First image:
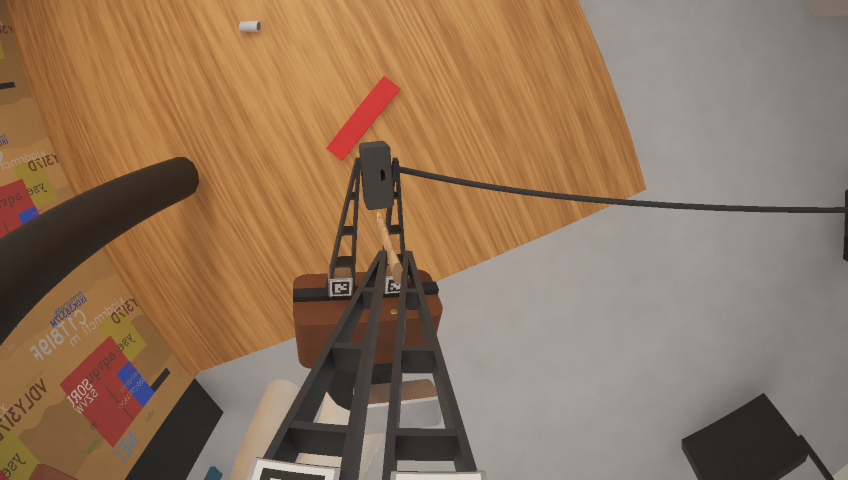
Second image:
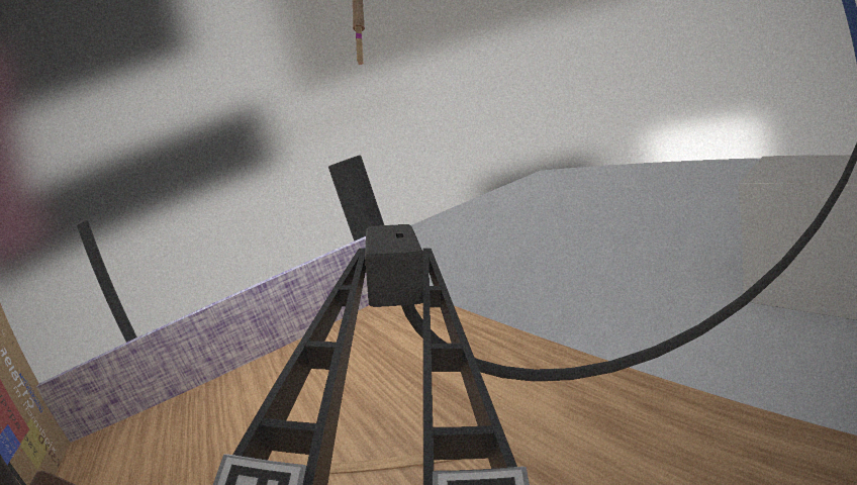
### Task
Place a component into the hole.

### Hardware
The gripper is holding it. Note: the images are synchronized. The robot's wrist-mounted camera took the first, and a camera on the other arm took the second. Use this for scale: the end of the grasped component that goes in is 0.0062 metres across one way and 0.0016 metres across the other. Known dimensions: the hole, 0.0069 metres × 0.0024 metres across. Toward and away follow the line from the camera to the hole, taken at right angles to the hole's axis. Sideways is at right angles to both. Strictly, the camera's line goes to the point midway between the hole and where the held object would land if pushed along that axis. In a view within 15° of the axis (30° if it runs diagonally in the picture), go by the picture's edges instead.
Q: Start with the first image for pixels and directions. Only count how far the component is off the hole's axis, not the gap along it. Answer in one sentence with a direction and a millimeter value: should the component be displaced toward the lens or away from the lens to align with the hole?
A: It should be displaced 1.4 mm toward the lens.

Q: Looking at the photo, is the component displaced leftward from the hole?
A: Yes

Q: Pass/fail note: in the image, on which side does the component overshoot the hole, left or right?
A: Left
